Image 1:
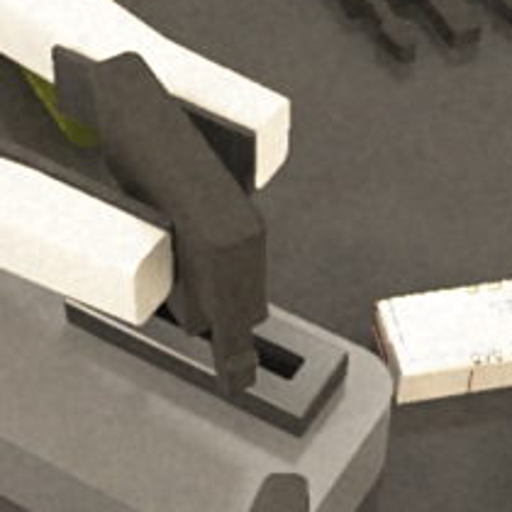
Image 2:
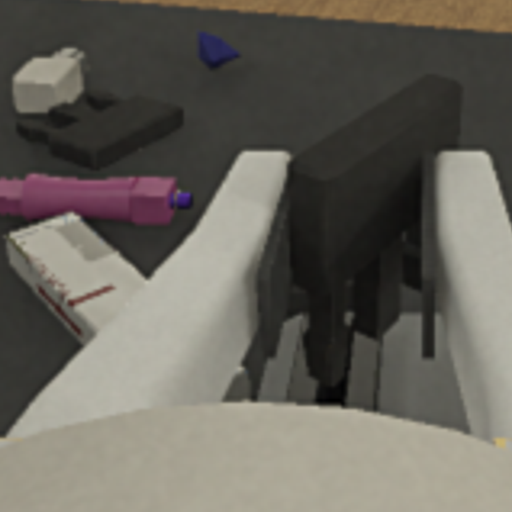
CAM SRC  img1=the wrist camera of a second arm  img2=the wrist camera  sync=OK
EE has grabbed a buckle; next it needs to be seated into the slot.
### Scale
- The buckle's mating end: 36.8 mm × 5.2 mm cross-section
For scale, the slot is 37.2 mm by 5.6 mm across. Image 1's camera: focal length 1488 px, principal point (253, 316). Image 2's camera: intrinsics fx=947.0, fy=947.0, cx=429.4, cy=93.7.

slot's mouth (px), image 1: (204, 324)
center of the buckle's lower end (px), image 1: (192, 317)
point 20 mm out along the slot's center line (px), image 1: (200, 245)
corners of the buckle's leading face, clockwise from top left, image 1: (133, 254), (161, 242), (257, 384), (227, 398)
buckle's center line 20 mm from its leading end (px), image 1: (183, 234)
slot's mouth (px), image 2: (331, 394)
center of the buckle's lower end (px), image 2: (375, 326)
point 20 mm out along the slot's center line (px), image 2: (328, 298)
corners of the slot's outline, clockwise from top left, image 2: (326, 328), (355, 328), (337, 476), (301, 475)
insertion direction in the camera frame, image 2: [-0.02, 0.92, 0.39]
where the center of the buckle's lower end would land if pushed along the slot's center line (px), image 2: (376, 382)
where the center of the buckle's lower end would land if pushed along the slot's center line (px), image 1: (195, 363)
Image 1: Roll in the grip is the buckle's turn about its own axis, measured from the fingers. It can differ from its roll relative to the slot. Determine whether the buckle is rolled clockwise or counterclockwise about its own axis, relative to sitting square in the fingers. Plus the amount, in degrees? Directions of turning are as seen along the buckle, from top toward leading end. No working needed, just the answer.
30 degrees clockwise
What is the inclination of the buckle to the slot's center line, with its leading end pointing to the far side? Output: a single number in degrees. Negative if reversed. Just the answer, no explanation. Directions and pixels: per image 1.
+1
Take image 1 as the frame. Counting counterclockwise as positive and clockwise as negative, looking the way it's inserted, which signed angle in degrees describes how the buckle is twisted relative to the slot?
-30°
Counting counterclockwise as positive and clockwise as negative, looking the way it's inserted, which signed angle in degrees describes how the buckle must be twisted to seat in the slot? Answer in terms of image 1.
30°
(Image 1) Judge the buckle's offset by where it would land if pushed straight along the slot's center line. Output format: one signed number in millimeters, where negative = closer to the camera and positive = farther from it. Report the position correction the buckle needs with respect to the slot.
8
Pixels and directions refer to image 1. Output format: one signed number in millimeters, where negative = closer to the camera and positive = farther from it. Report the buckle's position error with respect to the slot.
-8
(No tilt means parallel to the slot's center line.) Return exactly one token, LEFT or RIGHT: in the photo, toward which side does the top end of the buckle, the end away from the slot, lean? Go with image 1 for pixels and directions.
LEFT
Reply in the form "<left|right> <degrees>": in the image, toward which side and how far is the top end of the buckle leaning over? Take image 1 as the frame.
left 2
